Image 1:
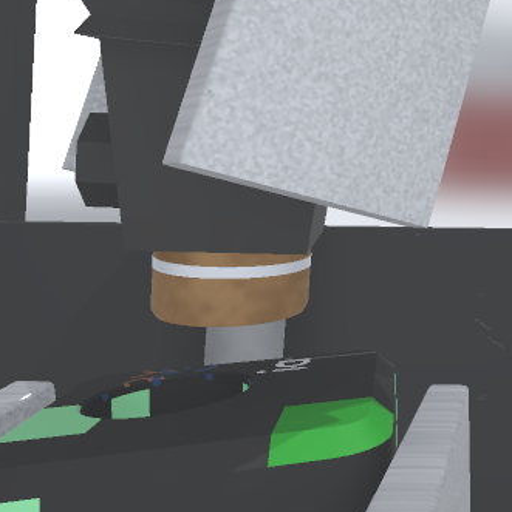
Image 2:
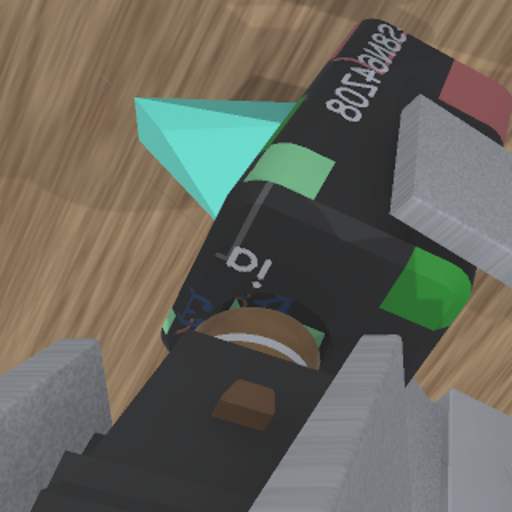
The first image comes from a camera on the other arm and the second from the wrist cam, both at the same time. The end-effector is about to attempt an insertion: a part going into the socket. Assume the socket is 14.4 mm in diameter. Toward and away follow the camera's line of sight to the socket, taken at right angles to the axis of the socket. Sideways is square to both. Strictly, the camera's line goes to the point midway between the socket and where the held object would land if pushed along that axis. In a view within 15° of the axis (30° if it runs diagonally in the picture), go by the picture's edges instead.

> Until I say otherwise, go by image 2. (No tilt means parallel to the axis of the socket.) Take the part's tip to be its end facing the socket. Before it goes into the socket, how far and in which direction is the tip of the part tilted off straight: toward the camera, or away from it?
5° away from the camera
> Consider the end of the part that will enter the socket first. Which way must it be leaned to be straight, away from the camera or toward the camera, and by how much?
Toward the camera, 5°
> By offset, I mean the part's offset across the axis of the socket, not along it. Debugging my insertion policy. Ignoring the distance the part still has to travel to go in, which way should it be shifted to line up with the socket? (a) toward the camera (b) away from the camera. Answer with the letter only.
b
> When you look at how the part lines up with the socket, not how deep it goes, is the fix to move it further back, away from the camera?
Yes
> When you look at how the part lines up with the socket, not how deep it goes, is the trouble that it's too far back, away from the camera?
No
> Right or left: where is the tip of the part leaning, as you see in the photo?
left
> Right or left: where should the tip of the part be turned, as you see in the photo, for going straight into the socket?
right
